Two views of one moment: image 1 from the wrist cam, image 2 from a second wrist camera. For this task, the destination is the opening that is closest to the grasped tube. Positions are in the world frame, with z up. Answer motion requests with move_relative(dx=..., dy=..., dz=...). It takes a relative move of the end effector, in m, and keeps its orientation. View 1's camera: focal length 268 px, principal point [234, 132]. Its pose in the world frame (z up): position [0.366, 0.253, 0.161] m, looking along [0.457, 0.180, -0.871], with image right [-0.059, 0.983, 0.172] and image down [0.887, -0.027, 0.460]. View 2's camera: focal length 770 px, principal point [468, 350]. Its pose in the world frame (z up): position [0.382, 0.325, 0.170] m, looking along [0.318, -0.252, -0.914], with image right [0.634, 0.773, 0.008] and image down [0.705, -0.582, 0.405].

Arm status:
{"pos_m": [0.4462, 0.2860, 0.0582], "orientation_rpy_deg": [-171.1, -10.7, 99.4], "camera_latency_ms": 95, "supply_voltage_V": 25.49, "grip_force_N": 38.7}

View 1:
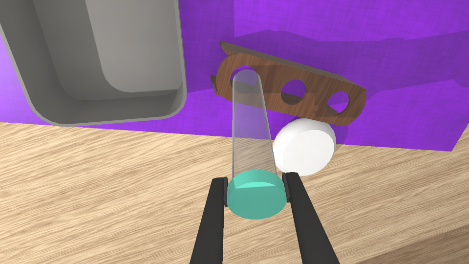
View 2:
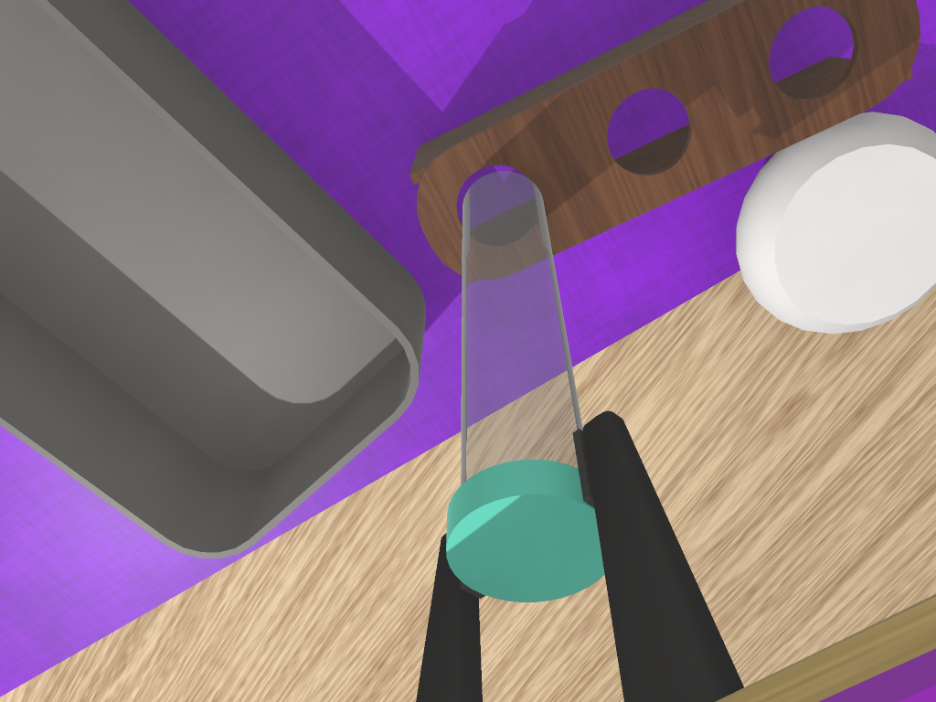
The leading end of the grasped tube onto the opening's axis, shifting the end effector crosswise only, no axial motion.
move_relative(dx=-0.0004, dy=-0.0014, dz=0.0000)
